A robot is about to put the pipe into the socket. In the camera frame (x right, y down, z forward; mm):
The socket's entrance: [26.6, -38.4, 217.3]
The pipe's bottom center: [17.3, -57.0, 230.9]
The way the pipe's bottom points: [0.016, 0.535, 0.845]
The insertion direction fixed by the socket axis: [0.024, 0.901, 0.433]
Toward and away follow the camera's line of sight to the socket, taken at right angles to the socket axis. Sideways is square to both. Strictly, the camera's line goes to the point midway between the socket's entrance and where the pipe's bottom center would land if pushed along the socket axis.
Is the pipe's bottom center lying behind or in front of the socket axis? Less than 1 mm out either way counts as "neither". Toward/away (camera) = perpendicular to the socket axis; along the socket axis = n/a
Behind
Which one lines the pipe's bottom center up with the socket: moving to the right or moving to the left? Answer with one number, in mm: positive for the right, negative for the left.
10.9
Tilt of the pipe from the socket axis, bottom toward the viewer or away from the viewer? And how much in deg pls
Away, 32°
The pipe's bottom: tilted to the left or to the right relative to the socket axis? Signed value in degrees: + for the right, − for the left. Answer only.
-3
